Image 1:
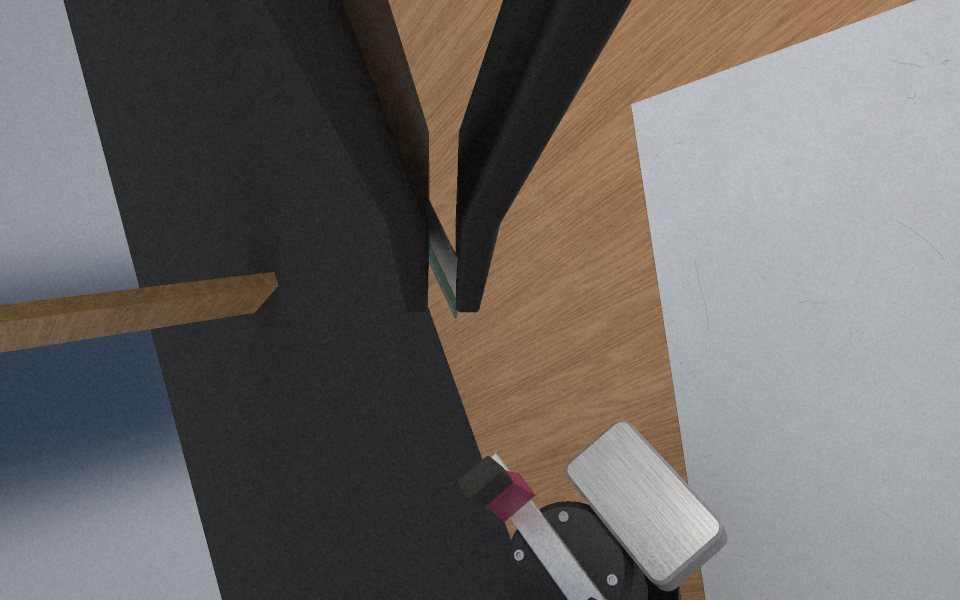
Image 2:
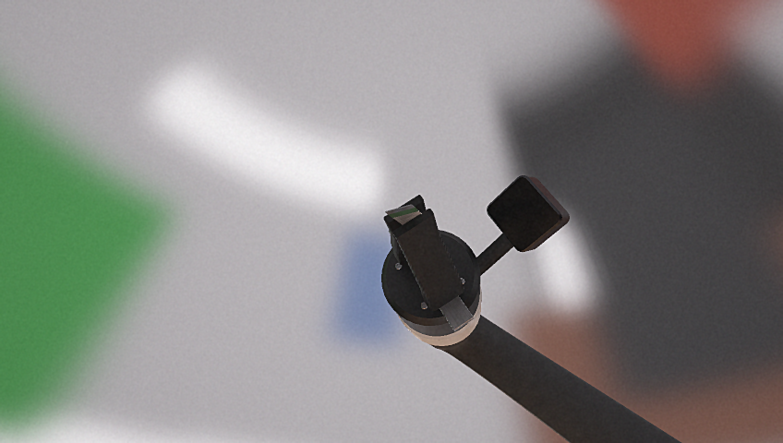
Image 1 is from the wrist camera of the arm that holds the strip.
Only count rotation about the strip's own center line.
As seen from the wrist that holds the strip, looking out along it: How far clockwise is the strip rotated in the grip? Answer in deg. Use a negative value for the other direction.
-24
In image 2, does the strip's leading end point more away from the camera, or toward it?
Toward
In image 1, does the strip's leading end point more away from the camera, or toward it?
Away
